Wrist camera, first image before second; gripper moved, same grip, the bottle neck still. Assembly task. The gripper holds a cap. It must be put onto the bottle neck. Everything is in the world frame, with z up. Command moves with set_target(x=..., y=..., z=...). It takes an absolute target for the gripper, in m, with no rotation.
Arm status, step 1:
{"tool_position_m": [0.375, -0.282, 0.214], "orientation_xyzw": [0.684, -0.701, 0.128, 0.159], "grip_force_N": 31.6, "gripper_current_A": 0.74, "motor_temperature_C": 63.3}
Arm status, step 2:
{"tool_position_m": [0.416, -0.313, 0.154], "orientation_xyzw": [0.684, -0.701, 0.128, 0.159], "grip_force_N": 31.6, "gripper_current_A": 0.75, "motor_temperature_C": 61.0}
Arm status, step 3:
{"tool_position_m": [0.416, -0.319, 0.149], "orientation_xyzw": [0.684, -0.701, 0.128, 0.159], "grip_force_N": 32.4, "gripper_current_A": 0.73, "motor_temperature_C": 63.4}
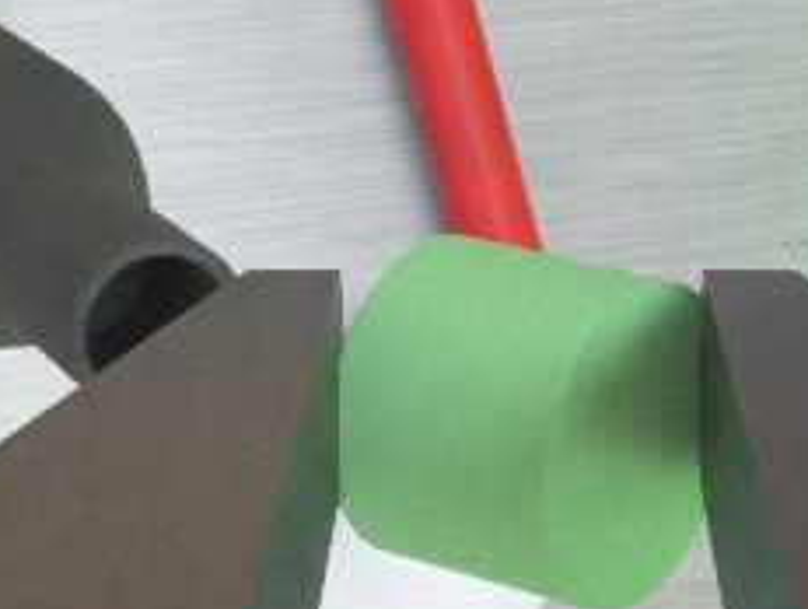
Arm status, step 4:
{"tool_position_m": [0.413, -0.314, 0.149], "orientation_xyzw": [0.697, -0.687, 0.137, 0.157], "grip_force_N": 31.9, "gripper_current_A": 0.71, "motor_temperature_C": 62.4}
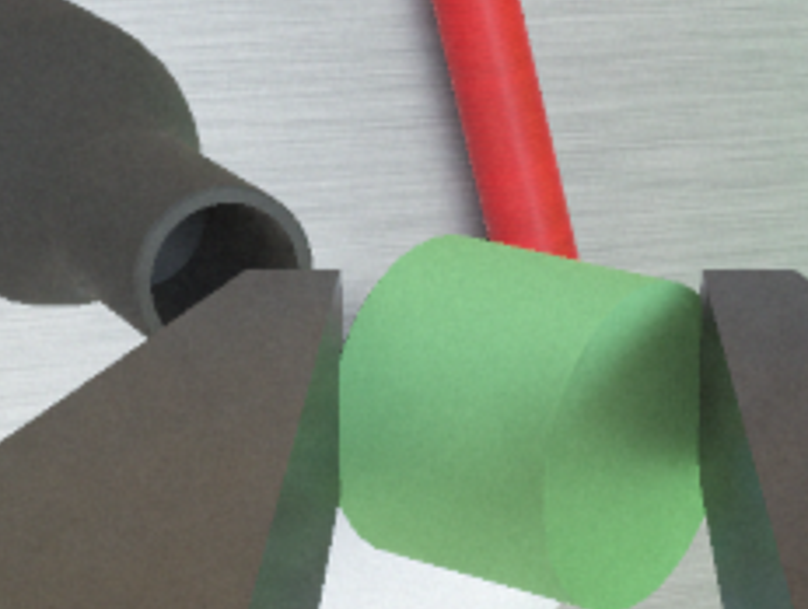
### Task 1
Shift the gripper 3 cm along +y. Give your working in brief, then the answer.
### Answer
Now at [0.413, -0.314, 0.149]
Move by [0.000, 0.030, 0.000]
x: 0.413 + 0.000 = 0.413
y: -0.314 + 0.030 = -0.284
z: 0.149 + 0.000 = 0.149
Answer: set_target(x=0.413, y=-0.284, z=0.149)

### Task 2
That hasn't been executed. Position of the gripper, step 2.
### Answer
[0.416, -0.313, 0.154]
